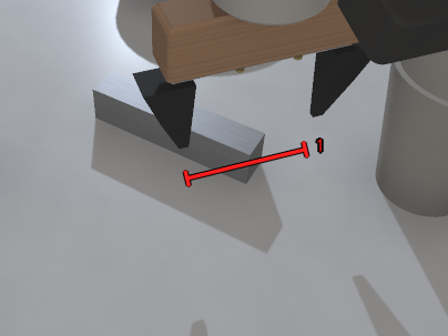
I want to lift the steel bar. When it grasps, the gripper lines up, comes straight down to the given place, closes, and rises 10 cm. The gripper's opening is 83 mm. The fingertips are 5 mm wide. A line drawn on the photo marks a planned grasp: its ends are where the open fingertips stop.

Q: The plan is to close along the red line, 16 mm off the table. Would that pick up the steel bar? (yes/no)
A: no
